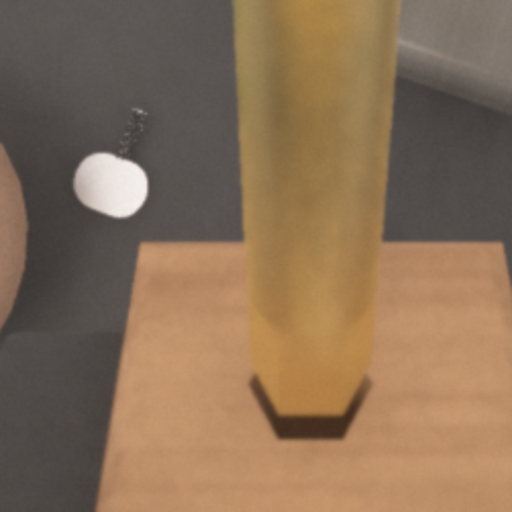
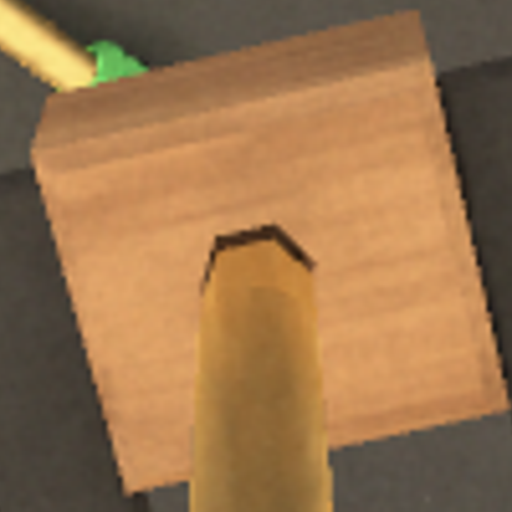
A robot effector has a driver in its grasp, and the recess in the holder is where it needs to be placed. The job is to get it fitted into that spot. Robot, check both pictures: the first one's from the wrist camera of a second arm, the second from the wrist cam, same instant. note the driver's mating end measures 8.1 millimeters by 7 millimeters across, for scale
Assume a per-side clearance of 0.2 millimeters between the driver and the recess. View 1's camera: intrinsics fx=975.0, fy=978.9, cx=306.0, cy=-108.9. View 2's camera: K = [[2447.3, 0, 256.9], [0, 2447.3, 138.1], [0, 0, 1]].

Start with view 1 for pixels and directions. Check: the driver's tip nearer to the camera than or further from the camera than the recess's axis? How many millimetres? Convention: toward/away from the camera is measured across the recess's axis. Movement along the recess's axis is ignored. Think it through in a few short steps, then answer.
View 1: leading end at (310, 366), recess at (310, 383)
View 2: leading end at (257, 288), recess at (257, 278)
Let g be the gap along the axis, d the offset away from view 1's camera, and s the offset to the right in view 1
s ≈ 0.0 mm
In view 1 it looks 1.0 mm out along the axis: 0.49 g + 0.87 d = 1.0
In view 2 it looks 0.7 mm out along the axis: 0.35 g - 0.91 d - 0.22 s = 0.7
Solving: g = 2.0 mm, d = 0.0 mm
=> 0.0 mm

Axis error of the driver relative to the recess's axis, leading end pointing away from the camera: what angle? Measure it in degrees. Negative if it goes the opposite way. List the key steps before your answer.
If it were straight, the driver would be seen about 30° from end-on
It's seen about 30° from end-on
Its rear end leans 30 - 30 = 0°
=> 0

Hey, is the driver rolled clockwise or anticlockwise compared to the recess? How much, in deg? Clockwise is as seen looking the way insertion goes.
0°

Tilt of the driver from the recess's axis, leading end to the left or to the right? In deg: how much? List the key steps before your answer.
Leading end at (310, 366)
20 mm back along its center line: (314, 165)
If it were straight, that would be at (311, 163)
The difference has a component of 2.5 px to the right
At about 18.04 px/mm, that's 2.5 / 18.04 = 0.1 mm
Its rear end leans asin(0.1 / 20) = 0° that way
=> 0°
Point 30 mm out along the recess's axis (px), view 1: (311, 58)
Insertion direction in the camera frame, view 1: [0.00, 0.83, 0.56]
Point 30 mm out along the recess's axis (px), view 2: (256, 458)
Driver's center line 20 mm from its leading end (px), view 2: (259, 404)
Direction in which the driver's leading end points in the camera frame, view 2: [0.00, -0.30, 0.95]
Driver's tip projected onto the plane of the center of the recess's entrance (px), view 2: (257, 277)
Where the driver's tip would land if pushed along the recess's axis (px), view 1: (310, 383)
